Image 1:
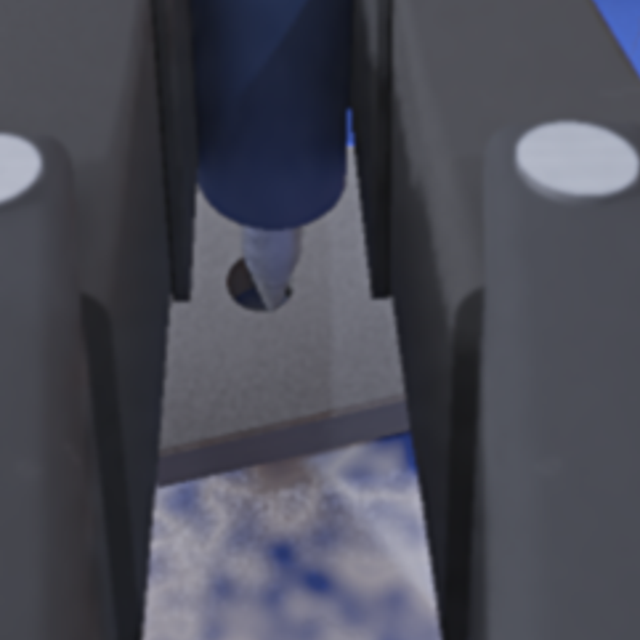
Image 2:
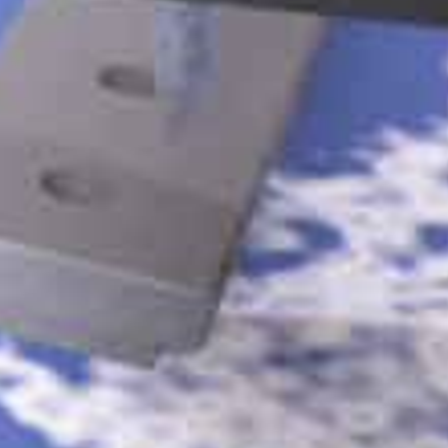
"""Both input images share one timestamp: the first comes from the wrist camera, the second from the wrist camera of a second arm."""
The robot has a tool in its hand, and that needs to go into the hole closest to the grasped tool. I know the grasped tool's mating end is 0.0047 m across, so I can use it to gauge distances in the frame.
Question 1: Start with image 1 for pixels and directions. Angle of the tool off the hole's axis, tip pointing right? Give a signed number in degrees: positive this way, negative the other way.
-1
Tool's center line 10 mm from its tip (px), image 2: (185, 18)
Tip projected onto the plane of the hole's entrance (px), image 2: (158, 210)
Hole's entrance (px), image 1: (260, 281)
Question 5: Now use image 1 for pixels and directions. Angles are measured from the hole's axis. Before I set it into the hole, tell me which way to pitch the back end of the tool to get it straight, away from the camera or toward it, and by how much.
Toward the camera by 5°
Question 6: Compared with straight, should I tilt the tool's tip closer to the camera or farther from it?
Farther from the camera.
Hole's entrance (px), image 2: (77, 186)
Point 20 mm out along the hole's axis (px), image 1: (255, 123)
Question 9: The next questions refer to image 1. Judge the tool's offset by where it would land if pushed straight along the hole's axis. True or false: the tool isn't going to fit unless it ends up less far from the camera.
False
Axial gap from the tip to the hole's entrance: 6.0 mm
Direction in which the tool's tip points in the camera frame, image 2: [-0.02, 0.90, 0.44]
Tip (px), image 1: (272, 308)
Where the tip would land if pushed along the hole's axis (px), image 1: (273, 351)
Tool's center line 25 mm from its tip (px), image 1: (271, 64)
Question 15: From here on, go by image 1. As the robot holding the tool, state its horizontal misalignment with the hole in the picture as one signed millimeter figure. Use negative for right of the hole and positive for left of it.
-0.9 mm
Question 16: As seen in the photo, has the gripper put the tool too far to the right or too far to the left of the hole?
It has put it too far to the right.
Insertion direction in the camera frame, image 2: [-0.09, 0.86, 0.50]
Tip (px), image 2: (172, 141)
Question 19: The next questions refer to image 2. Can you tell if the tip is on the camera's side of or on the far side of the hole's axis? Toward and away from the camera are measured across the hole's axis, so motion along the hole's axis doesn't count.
Camera's side
